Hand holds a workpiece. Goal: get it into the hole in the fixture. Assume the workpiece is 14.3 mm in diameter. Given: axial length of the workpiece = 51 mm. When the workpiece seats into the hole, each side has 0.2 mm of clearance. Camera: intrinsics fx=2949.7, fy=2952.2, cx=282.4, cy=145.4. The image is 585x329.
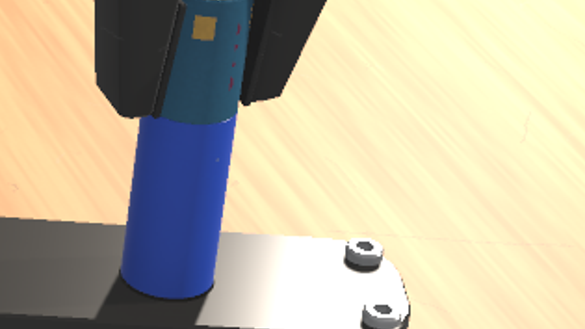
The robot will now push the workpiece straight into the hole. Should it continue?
Yes. It's lined up and straight, so guide it straight in.
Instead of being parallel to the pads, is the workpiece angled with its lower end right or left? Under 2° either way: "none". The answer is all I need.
none
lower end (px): [166, 276]
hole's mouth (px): [166, 277]
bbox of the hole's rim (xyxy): [118, 253, 214, 302]
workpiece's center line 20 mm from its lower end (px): [182, 161]
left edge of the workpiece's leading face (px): [120, 270]
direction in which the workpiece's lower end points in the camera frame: [-0.14, 0.88, 0.45]
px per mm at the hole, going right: 6.5
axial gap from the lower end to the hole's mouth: 0.2 mm
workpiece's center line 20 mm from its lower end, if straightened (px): [182, 161]
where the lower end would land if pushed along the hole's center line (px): [166, 277]
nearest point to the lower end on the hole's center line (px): [166, 276]
